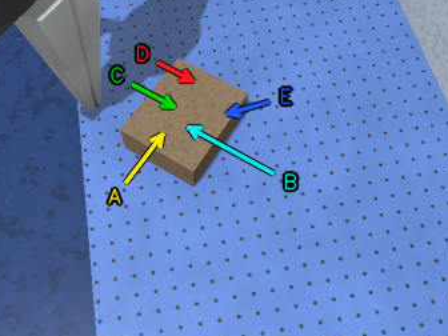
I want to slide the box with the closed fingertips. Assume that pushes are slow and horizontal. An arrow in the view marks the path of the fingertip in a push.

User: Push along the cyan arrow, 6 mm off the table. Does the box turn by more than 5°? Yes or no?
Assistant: No
